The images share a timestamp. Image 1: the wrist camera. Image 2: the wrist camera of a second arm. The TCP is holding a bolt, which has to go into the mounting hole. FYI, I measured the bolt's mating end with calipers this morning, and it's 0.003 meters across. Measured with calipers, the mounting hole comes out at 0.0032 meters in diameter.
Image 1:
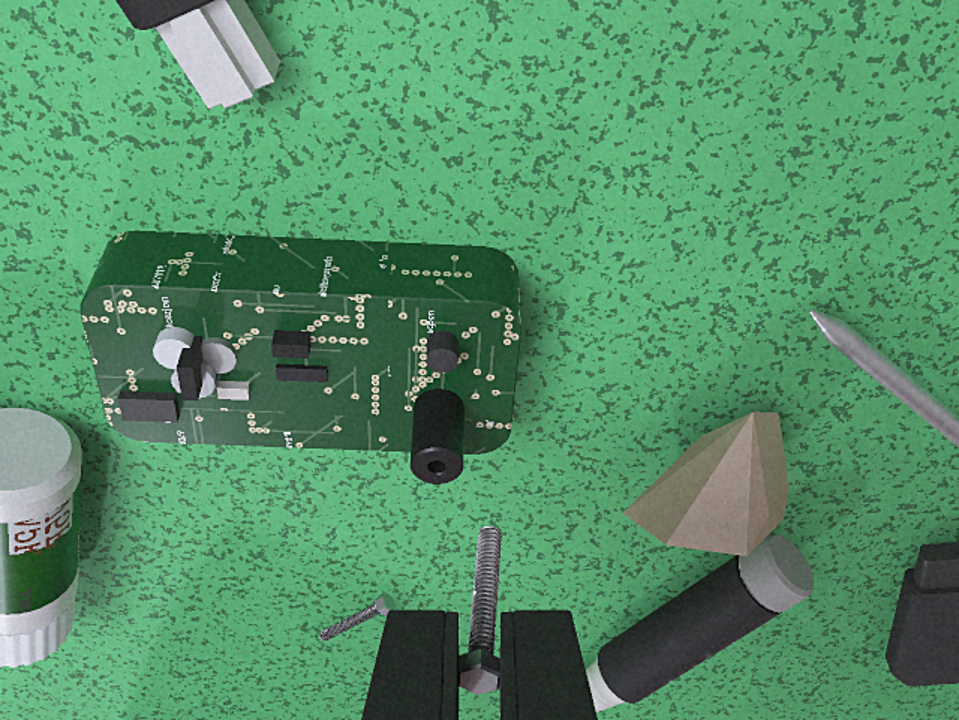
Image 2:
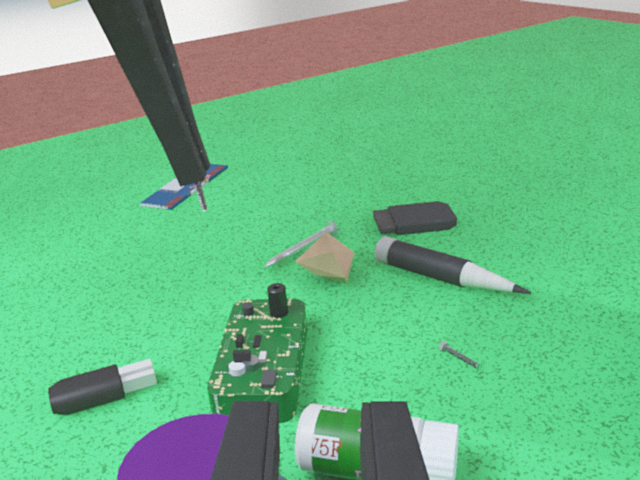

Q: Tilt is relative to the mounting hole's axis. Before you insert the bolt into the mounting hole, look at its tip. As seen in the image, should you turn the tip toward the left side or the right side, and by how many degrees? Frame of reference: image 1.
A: The left side, 4 degrees
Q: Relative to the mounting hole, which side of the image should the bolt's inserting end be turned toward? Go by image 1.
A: Left
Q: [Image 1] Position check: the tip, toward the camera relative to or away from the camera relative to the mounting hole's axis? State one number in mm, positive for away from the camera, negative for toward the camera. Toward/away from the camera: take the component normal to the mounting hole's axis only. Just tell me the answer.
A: -31.2
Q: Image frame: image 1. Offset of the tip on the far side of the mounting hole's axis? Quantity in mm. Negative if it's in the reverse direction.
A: -31.2
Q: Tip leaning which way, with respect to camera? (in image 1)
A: Away from the camera.
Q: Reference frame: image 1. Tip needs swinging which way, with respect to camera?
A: Toward the camera.
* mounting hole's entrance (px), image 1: (436, 467)
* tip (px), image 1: (490, 533)
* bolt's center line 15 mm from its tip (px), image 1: (482, 627)
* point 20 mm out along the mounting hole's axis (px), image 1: (432, 560)
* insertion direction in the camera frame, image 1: [0.00, -0.66, 0.75]
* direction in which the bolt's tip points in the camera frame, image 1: [0.06, -0.60, 0.80]
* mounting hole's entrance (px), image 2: (276, 287)
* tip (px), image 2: (204, 209)
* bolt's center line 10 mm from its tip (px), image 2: (199, 190)
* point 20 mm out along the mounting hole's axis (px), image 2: (272, 251)
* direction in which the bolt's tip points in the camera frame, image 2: [0.15, 0.85, 0.51]
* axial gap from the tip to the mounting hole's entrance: 39.7 mm
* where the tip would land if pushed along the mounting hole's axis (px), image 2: (215, 281)
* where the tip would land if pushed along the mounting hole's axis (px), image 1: (488, 330)
